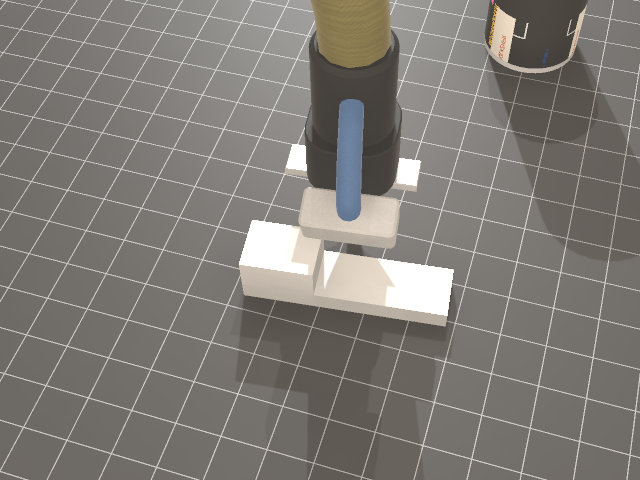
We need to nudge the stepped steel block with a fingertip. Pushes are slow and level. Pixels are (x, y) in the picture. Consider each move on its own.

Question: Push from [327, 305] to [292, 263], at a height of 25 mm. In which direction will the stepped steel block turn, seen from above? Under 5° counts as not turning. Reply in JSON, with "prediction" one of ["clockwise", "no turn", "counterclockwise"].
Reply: {"prediction": "clockwise"}

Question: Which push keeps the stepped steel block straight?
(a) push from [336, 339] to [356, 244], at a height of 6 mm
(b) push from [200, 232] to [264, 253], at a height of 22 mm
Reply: (b)

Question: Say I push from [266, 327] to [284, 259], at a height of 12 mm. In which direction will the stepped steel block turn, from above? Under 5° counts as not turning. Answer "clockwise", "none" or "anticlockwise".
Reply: clockwise

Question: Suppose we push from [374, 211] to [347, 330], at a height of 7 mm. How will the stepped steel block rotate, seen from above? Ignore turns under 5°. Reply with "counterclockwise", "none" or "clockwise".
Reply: clockwise

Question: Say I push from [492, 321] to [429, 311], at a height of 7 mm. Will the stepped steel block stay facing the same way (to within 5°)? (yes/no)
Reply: yes

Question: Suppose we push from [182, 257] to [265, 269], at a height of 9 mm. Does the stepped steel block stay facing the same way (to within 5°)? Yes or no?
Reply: Yes

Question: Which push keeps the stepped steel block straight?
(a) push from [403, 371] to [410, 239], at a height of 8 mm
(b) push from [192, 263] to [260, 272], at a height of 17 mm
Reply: (b)

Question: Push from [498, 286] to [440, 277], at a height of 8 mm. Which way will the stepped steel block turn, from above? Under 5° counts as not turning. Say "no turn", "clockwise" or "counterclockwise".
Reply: no turn

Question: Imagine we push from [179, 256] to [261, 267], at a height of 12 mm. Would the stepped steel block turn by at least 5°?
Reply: No
